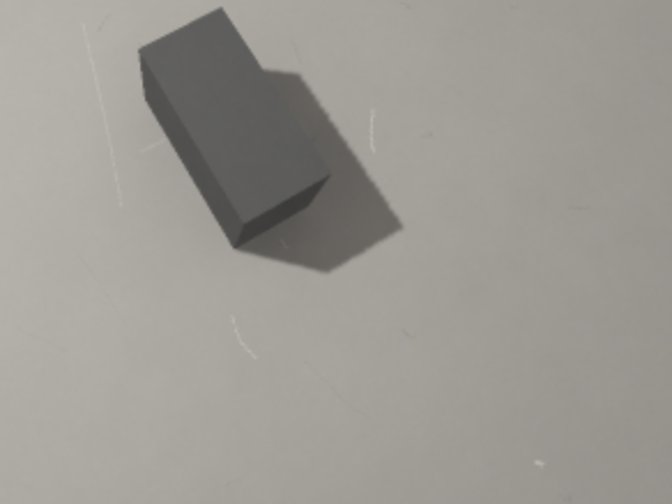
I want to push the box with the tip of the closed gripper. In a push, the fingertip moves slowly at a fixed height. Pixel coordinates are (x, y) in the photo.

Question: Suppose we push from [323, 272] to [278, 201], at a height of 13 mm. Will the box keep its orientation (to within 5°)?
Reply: Yes.
